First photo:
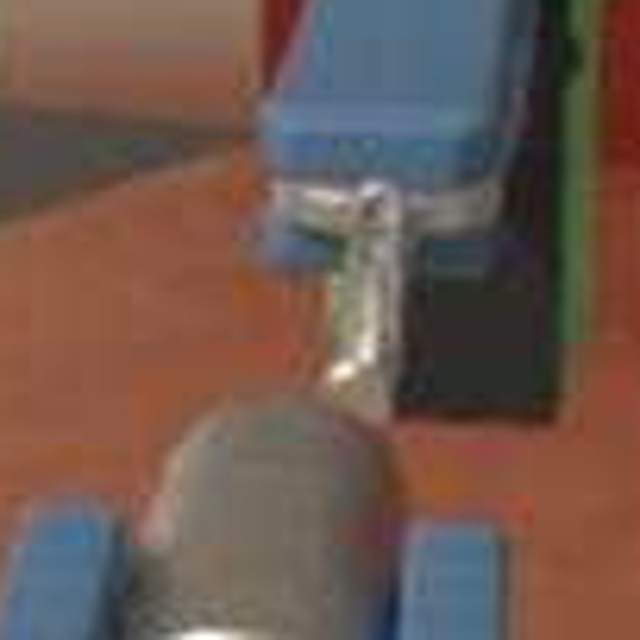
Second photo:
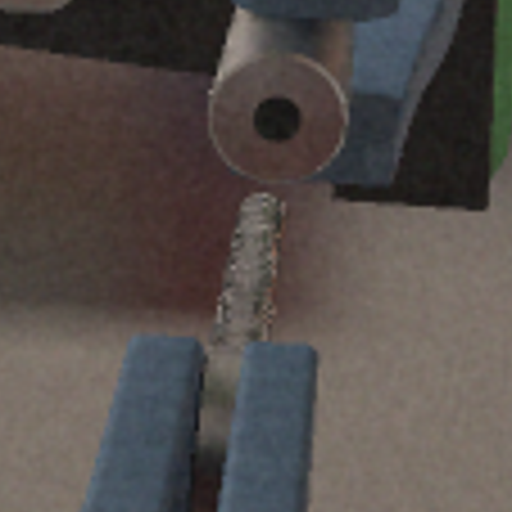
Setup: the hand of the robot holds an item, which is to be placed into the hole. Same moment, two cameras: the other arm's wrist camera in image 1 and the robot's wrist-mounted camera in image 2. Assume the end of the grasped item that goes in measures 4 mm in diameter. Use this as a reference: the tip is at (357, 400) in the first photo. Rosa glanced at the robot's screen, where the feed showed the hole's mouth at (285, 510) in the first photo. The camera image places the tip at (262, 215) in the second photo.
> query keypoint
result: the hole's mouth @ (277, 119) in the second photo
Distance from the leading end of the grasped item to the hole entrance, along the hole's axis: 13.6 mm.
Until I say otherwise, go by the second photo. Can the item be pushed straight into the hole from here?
Not yet. Move the item 2.7 mm to the near side. Then slide it straight in.
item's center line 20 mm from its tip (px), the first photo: (375, 273)
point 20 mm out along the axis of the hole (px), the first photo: (314, 357)
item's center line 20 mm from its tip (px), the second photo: (240, 336)
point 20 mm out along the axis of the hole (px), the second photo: (259, 217)
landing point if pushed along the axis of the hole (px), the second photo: (274, 149)
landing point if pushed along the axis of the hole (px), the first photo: (341, 509)
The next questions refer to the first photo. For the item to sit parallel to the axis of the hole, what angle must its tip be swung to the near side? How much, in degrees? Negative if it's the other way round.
0.0
